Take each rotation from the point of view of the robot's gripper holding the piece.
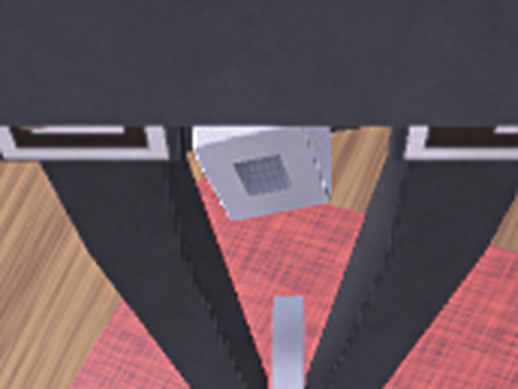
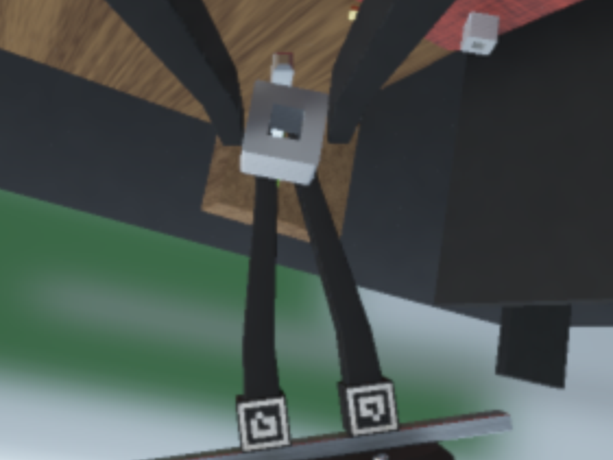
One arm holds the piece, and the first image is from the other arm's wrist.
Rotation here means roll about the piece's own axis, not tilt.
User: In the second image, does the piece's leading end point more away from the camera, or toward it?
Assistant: Away
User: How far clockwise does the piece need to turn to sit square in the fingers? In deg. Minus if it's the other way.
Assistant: -11
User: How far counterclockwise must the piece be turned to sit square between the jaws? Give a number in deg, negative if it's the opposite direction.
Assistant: 11
